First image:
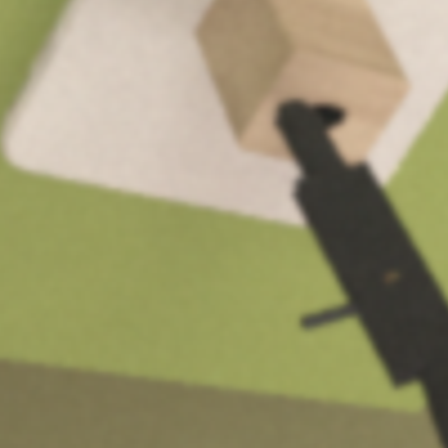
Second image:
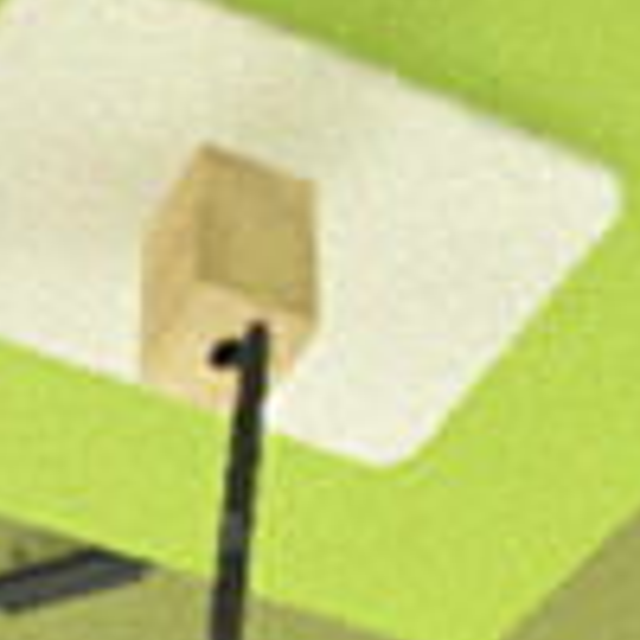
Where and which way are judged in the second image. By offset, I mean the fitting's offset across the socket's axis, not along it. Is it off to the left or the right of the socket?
right

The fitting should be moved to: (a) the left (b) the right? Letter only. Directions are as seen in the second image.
a

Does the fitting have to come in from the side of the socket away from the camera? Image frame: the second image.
No

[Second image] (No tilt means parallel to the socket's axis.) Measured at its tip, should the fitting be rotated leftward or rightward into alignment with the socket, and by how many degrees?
Leftward, 4.5°

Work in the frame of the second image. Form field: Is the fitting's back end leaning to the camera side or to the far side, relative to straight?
The back end leans 6.2° to the far side.

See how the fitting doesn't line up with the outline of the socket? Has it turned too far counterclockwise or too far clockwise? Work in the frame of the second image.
counterclockwise

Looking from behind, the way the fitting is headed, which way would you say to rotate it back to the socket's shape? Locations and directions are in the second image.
Clockwise.
